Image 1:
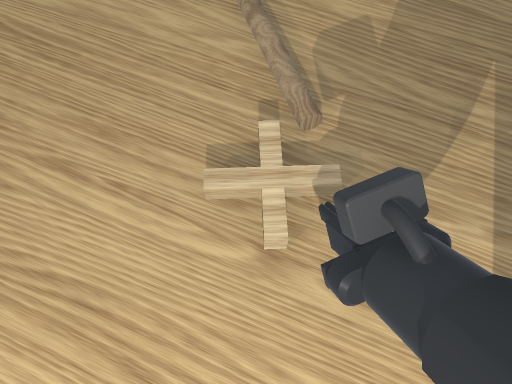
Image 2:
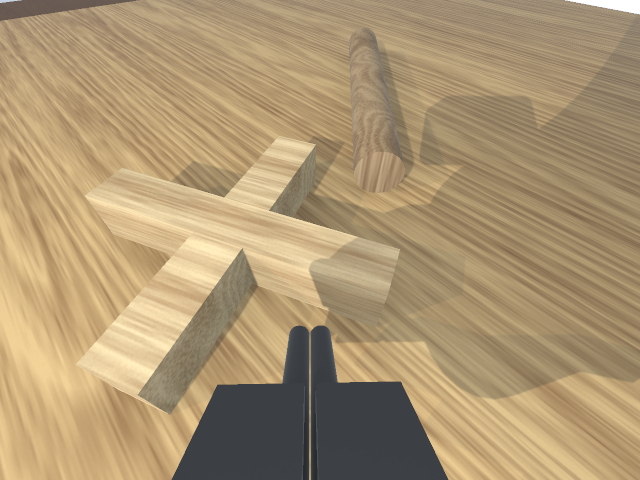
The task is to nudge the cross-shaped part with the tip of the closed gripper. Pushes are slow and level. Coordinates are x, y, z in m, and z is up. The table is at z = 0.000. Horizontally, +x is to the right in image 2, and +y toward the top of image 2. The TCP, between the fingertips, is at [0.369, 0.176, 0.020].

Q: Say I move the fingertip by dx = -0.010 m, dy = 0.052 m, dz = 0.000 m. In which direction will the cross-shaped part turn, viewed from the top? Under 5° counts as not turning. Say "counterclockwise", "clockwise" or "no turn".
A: counterclockwise

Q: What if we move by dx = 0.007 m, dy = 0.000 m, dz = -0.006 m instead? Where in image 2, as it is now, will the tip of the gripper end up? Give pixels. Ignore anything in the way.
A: [330, 358]

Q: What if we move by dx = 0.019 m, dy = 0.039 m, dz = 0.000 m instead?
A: [358, 255]
